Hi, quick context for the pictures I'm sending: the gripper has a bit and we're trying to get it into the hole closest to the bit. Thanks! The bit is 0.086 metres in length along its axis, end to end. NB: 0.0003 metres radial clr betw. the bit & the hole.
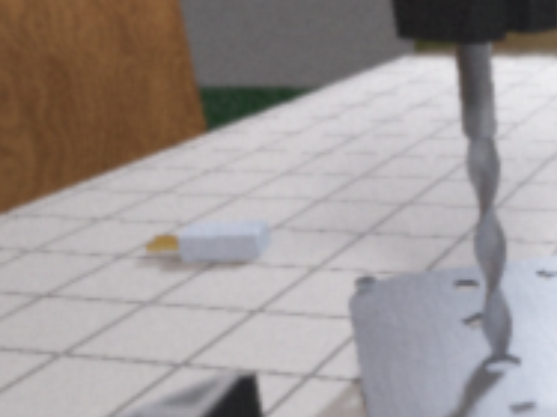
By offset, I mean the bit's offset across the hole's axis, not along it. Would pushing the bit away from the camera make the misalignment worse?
Yes
